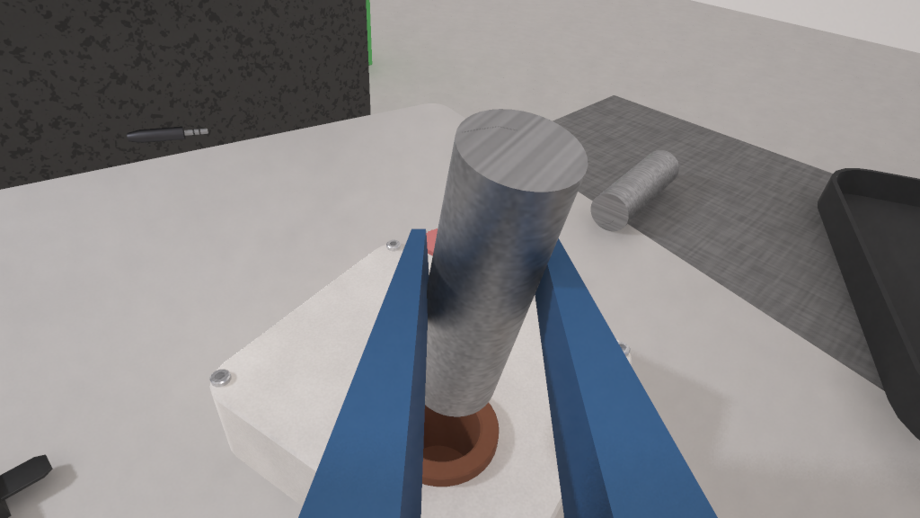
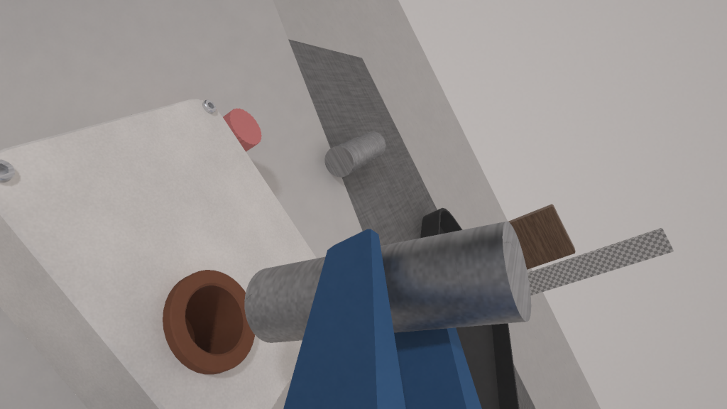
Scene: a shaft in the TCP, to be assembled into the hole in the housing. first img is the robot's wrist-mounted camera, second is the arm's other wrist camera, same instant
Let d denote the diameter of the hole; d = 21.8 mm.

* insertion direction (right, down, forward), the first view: [-0.06, 0.79, 0.61]
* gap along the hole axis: 22.4 mm
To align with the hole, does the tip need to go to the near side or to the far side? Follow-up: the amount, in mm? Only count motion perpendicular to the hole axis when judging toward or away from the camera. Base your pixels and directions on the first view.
far side, 1.5 mm
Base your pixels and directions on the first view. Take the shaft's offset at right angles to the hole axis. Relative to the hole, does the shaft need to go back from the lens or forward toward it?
Back from the lens, 1.5 mm.
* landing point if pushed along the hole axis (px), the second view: (222, 325)
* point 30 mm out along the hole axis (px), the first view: (446, 351)
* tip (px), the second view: (271, 304)
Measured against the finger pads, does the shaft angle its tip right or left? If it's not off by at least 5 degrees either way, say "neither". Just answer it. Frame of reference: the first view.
left
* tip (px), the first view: (453, 377)
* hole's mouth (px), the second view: (217, 318)
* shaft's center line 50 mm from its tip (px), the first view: (495, 238)
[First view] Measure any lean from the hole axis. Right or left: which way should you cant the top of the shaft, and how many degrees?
Left, 6 degrees
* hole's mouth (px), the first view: (441, 424)
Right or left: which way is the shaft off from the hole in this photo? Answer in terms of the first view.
It's off to the right.
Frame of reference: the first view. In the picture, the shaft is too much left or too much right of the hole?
Too much right
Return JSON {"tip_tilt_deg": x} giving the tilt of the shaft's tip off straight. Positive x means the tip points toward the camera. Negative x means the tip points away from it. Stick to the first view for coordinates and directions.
{"tip_tilt_deg": -9}
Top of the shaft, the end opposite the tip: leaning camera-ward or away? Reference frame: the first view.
Camera-ward
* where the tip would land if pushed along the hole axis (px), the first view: (449, 430)
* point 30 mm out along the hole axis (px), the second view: (285, 289)
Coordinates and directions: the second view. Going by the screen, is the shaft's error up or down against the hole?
The error is down on the screen.
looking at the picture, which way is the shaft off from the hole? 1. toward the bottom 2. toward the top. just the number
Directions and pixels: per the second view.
1
